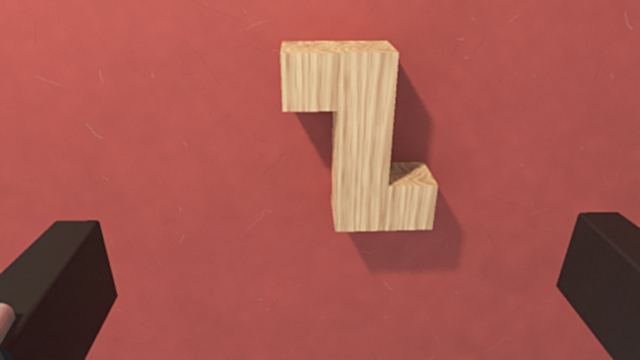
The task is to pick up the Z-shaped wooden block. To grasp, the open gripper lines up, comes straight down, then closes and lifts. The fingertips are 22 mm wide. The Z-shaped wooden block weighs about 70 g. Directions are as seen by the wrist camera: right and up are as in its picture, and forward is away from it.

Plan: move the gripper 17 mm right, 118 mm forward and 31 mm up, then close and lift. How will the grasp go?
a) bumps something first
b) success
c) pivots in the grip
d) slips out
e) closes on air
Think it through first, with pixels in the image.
Open fingertips: (256, 154) and (472, 152)
Their height above the table: 31 mm
Way in: clear.
Between the pads: nothing. They close 2 mm short of it.
Answer: e
